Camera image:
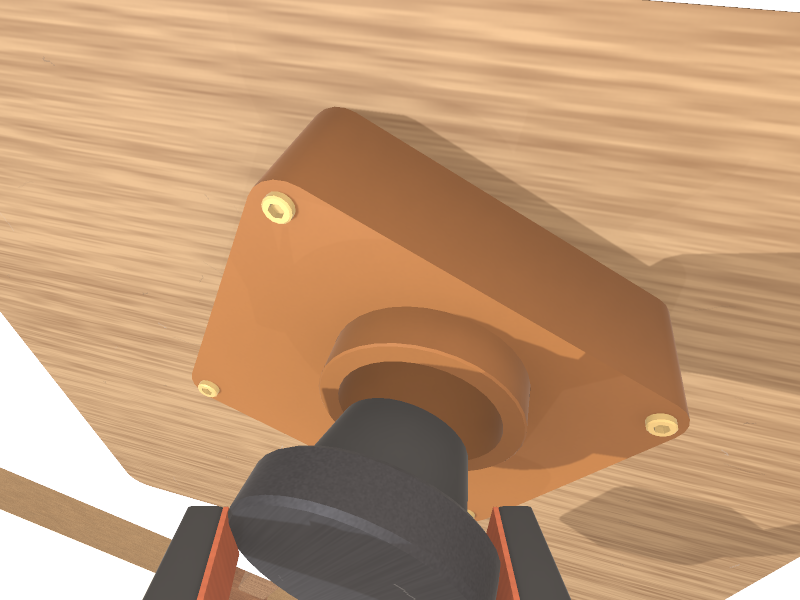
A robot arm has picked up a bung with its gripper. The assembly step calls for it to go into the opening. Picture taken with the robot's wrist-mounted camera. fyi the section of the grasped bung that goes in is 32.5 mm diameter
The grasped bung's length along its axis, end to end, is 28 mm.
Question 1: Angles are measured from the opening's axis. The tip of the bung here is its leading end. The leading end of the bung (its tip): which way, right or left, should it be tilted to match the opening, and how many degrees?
Left, 5°

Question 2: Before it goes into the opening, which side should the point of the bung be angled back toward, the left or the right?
It should be angled back toward the left.

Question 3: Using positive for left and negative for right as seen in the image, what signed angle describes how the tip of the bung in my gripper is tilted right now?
-5°

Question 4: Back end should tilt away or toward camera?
away

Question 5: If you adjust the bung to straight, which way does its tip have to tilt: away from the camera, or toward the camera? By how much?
Toward the camera, 3 degrees

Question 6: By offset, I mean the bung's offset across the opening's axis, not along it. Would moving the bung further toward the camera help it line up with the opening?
Yes

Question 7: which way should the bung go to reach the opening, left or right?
right

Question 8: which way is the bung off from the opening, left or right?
left
